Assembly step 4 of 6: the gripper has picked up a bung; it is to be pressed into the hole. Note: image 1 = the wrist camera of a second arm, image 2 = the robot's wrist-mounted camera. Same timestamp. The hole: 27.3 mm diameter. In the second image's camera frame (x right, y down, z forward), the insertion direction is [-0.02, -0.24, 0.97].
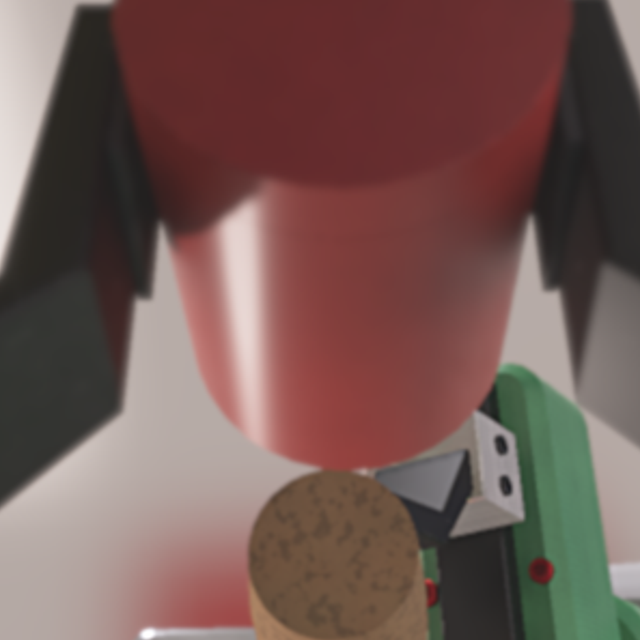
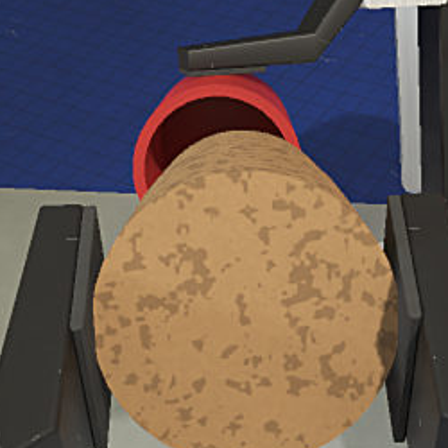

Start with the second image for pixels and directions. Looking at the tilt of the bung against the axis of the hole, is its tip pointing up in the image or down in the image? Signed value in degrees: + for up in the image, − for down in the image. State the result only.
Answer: 1
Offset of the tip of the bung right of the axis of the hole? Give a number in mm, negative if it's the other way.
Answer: 4
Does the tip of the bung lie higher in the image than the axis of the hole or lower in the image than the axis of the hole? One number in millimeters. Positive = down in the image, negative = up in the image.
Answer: -3
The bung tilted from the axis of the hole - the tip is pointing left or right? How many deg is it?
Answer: 0 degrees
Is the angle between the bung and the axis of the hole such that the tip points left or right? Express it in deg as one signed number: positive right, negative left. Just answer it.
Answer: 0
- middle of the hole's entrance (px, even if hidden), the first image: (348, 318)
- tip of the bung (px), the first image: (332, 551)
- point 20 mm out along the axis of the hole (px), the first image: (349, 395)
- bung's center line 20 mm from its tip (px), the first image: (337, 591)
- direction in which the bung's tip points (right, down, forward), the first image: [-0.03, -0.57, -0.82]
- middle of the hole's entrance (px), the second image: (218, 170)
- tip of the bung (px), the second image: (242, 221)
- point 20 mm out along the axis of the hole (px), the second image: (215, 188)
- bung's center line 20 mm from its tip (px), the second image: (244, 259)
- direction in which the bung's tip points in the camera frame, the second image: [-0.03, -0.26, 0.97]
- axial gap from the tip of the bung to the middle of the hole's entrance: 64 mm
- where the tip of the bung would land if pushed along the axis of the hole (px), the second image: (242, 153)
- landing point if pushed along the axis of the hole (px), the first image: (320, 361)
